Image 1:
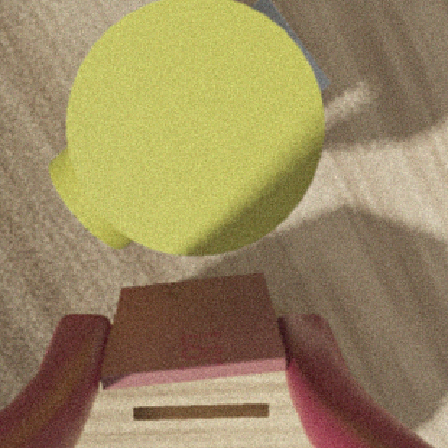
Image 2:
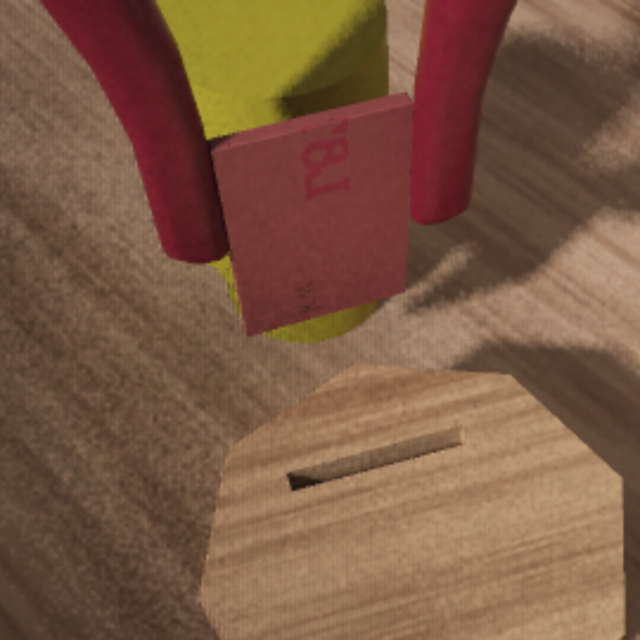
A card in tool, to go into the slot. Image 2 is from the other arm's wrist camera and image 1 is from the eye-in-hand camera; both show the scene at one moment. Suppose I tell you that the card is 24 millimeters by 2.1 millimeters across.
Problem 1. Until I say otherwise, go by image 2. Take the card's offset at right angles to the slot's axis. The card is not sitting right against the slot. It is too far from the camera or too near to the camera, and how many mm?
Too far from the camera, by 25 mm.
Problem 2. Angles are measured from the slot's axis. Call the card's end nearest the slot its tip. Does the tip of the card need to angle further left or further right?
Further right
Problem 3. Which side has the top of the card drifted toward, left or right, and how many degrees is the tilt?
Right, 2°
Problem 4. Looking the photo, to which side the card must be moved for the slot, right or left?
Right
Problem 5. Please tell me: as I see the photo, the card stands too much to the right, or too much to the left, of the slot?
Too much to the left
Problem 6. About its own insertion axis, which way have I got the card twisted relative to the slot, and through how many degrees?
Counterclockwise, through 4 degrees.
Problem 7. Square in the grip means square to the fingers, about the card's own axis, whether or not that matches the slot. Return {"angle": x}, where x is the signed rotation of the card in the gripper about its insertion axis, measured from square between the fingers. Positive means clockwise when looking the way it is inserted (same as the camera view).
{"angle": -7}
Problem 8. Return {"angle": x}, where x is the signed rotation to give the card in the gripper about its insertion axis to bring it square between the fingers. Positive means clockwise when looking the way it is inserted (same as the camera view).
{"angle": 7}
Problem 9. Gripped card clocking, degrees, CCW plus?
+7°
